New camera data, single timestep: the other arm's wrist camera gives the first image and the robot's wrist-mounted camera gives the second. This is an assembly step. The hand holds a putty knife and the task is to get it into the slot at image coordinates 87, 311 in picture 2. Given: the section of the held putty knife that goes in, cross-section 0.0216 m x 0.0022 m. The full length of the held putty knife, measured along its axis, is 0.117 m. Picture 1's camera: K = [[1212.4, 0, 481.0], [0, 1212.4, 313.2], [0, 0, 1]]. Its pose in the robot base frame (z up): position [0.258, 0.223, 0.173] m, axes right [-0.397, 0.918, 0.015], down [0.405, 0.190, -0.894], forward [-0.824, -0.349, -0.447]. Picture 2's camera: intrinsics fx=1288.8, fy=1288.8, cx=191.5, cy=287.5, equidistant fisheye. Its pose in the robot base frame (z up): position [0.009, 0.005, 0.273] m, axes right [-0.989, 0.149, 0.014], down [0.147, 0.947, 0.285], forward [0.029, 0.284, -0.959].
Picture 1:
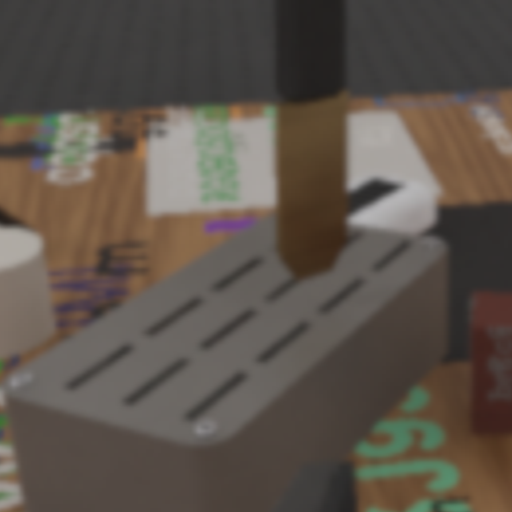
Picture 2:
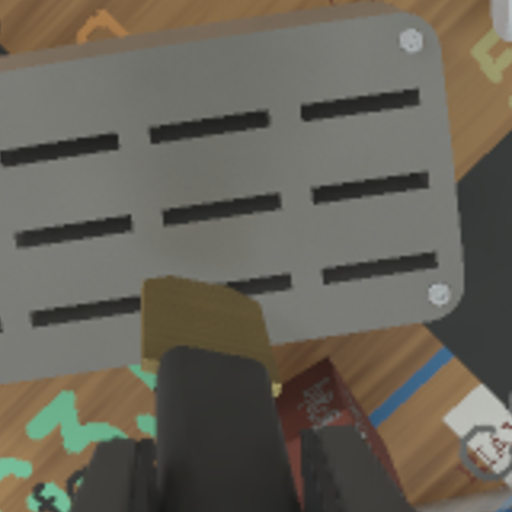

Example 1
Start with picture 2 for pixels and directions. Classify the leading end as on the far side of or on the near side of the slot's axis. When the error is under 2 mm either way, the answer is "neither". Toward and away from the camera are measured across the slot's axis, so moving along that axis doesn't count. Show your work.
Picture 2: leading end at (198, 283), slot at (87, 311)
Picture 1: leading end at (314, 275), slot at (284, 341)
Let g be the gap along the axis, d the offset away from picture 2's camera, and s the offset to the right in picture 2
s ≈ 20.6 mm
In picture 2 it looks -9.3 mm out along the axis: 0.31 g + 0.94 d - 0.13 s = -9.3
In picture 1 it looks 16.4 mm out along the axis: 0.89 g - 0.34 d + 0.32 s = 16.4
Solving: g = 7.4 mm, d = -9.5 mm
Answer: Near side

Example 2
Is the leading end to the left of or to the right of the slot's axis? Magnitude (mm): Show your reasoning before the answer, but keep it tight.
Leading end at (198, 283), slot at (87, 311)
Gap along the axis ≈ 7.5 mm
Pushed straight in, it lands at (197, 272)
Its miss has a component of 106.8 px right
Scale that way ≈ 5.17 px/mm
Offset = 106.8 / 5.17 = 20.7 mm
Answer: Right, 20.7 mm

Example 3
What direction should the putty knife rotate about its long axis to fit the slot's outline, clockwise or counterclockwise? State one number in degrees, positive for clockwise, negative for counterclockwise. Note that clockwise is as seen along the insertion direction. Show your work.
Across its leading end, its midline runs from (170, 277) to (227, 289)
Matched to the slot, that would run from (169, 287) to (227, 279)
So it's rolled about 21° clockwise
Answer: -21

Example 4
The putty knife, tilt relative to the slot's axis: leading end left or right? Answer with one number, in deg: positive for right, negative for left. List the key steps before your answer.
Leading end at (198, 283)
50 mm back along its center line: (212, 385)
If it were straight, that would be at (205, 377)
The difference has a component of 7.9 px right
At about 6.65 px/mm, that's 7.9 / 6.65 = 1.2 mm
Its rear end leans asin(1.2 / 50) = 1° that way, so its leading end points left
Answer: -1

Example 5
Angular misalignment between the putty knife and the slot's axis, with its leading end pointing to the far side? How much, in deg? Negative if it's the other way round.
-1
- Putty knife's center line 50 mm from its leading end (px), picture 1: (311, 85)
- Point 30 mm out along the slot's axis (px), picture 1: (277, 227)
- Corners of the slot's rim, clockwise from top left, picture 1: (253, 360), (303, 321), (314, 323), (265, 363)
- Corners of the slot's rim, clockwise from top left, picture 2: (29, 311), (144, 294), (147, 310), (32, 327)
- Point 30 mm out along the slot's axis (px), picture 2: (76, 364)
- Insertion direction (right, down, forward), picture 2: [-0.01, -0.28, 0.96]
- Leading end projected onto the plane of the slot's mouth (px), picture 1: (315, 301)
